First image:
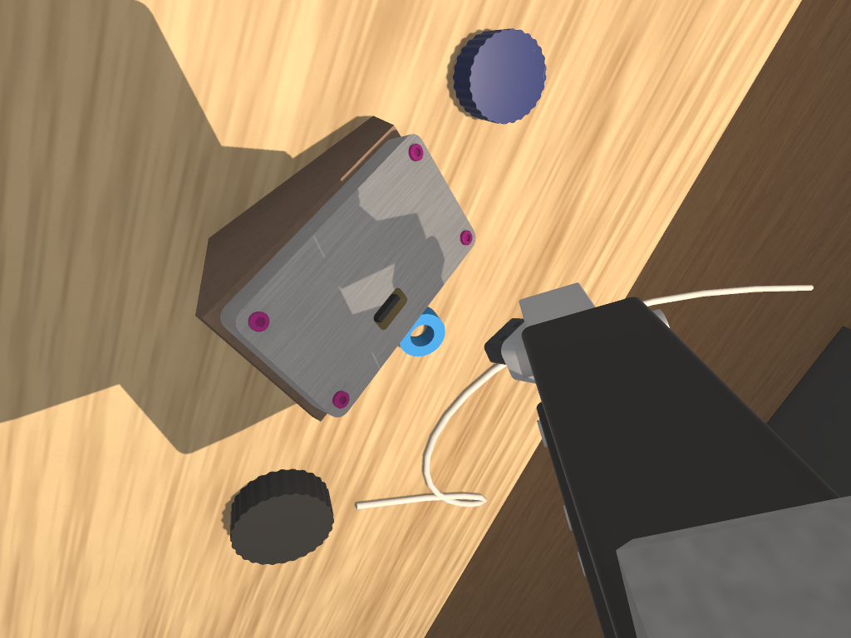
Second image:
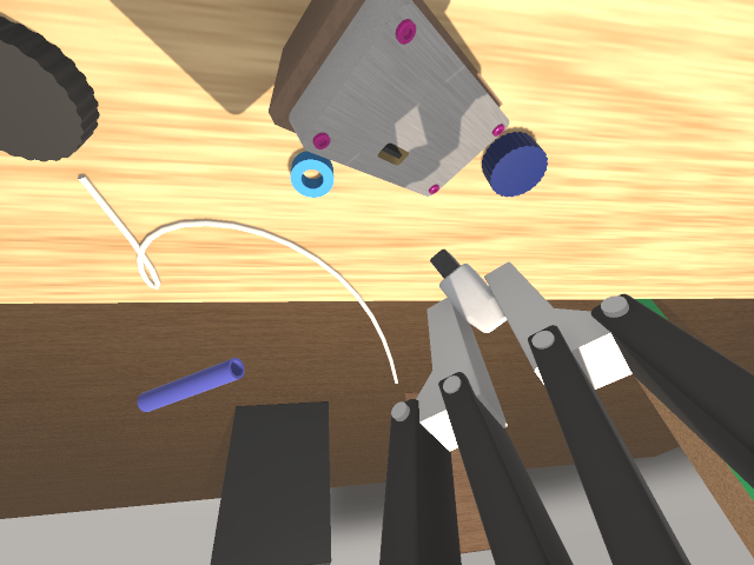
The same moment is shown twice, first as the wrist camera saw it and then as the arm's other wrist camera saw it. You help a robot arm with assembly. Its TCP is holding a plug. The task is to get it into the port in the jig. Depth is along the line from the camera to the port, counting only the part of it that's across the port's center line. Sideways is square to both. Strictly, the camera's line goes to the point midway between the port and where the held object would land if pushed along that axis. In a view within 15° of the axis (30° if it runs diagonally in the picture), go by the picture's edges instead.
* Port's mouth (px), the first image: (390, 308)
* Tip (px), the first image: (502, 339)
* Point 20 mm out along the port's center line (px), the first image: (431, 315)
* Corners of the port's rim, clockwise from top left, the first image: (398, 285), (408, 300), (383, 332), (371, 318)
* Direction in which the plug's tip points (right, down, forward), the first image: [-0.60, -0.04, 0.80]
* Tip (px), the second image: (441, 258)
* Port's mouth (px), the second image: (393, 154)
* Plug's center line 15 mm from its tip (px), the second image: (468, 291)
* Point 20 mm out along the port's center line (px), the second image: (419, 194)
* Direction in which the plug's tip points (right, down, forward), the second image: [-0.53, -0.76, 0.38]
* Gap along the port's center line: 44.3 mm
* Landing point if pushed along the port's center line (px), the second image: (383, 165)
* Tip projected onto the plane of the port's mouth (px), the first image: (400, 319)

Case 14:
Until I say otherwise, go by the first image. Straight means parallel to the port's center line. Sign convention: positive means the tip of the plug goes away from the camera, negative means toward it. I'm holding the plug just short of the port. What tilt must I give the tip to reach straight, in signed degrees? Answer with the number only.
-5.9

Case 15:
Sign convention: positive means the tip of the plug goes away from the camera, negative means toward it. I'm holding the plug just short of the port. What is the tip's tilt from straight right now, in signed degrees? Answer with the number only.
5.9

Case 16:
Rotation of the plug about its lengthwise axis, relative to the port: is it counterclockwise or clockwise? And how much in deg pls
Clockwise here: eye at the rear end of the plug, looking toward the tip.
13.9° clockwise

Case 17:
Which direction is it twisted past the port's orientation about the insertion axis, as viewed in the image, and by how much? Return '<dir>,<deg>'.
clockwise,13.9

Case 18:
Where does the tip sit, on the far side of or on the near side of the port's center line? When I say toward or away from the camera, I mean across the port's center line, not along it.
Far side

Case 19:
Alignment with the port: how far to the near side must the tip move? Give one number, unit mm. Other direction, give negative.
4.9

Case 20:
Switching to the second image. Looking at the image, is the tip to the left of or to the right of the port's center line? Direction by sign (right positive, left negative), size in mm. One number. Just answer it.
-5.4

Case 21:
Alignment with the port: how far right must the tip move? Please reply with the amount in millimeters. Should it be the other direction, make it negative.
5.4

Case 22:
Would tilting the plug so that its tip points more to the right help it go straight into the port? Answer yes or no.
yes
